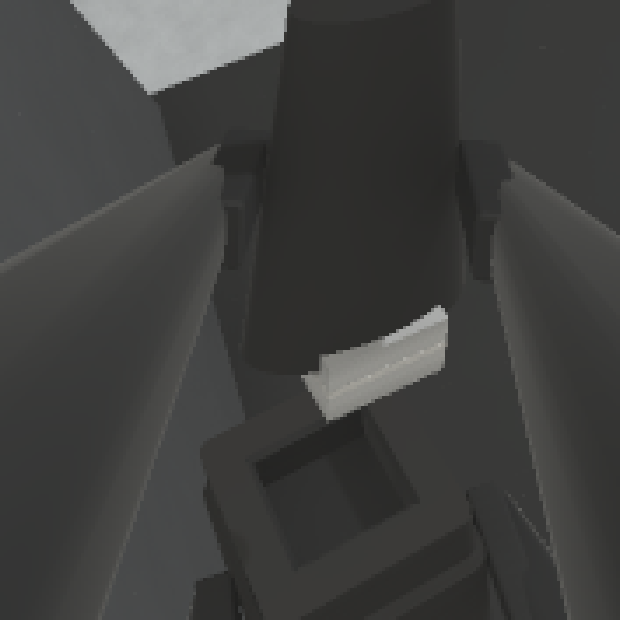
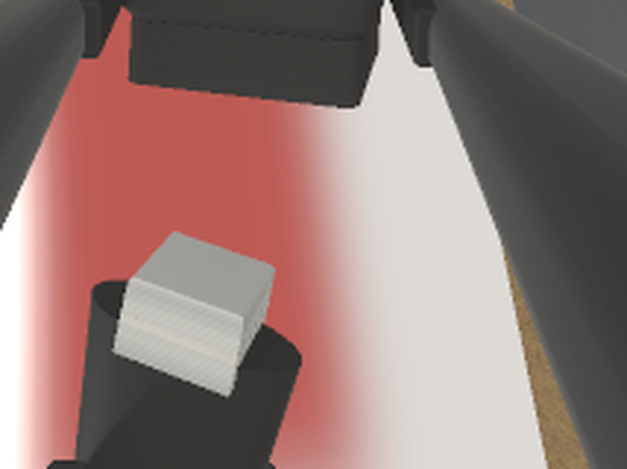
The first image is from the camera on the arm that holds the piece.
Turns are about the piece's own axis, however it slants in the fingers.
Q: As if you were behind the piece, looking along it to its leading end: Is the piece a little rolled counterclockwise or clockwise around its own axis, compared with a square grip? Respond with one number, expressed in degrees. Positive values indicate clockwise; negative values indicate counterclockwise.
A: -31
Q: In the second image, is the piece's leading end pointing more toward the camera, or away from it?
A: toward
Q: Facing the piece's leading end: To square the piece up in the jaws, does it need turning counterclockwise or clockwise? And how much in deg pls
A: 31 degrees counterclockwise
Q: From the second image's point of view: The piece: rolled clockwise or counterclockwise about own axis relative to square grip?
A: clockwise
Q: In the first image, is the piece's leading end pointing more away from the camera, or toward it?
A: away
